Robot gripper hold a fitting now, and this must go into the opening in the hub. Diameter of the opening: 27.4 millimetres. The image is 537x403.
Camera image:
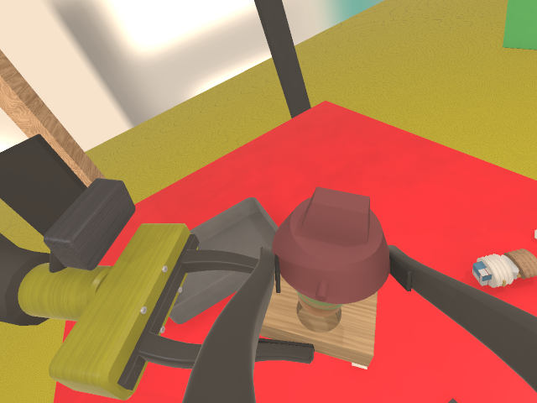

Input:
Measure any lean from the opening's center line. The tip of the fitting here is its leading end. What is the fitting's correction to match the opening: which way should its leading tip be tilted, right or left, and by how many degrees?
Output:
Right, 3 degrees
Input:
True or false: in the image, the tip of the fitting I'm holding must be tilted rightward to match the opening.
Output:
True
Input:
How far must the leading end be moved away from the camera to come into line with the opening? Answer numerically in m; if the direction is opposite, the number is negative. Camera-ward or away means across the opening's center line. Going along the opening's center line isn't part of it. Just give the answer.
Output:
-0.0004
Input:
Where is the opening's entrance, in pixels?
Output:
(318, 310)
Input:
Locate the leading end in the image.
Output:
(320, 295)
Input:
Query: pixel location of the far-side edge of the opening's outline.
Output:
(321, 290)
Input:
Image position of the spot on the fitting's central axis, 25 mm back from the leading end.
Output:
(325, 272)
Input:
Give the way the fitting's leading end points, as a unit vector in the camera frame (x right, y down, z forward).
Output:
[0.01, 0.71, 0.70]
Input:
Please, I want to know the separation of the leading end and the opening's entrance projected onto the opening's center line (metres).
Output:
0.0169 m
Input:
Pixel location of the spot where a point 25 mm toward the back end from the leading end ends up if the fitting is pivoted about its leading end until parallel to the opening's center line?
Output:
(322, 272)
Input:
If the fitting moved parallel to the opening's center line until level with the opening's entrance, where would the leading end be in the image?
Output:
(318, 309)
